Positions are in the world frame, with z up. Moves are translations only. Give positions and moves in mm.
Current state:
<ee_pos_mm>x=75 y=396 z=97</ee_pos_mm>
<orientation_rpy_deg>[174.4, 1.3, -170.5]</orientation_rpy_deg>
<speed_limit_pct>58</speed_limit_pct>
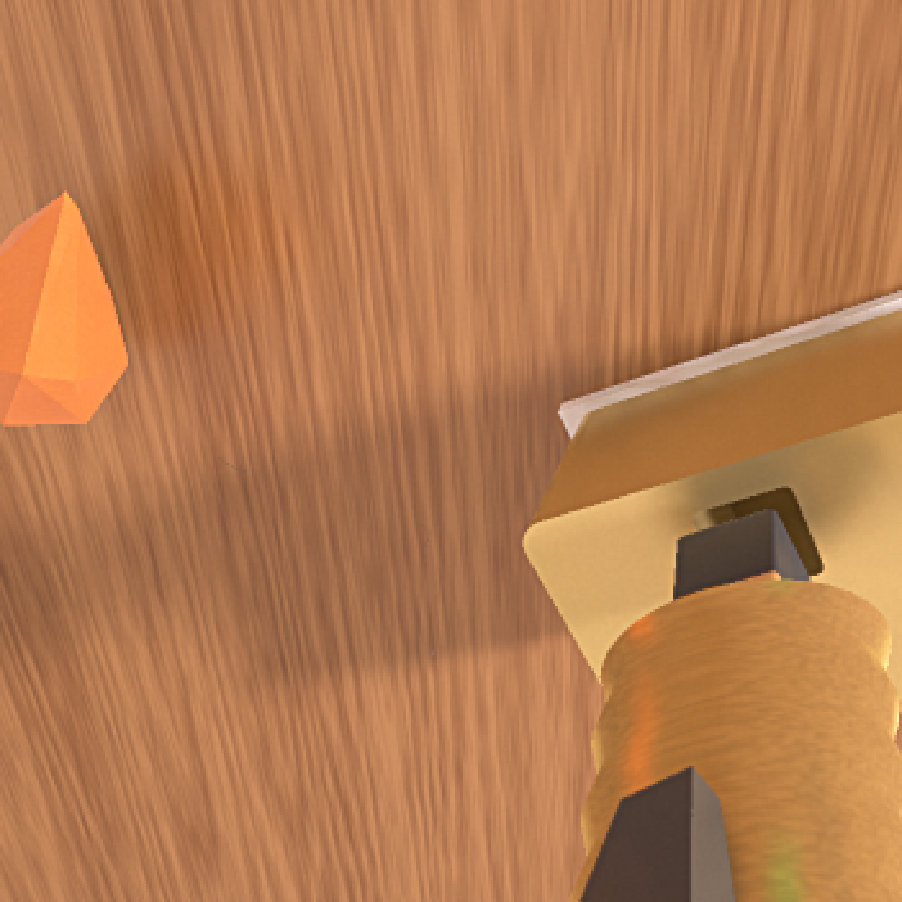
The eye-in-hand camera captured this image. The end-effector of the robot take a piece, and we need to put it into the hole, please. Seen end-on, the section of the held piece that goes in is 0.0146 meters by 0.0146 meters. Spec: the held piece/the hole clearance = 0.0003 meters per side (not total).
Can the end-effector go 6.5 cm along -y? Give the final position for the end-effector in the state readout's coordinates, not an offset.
x=75 y=331 z=97

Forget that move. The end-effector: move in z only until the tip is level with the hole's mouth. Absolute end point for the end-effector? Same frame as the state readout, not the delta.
x=75 y=396 z=92

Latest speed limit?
58%
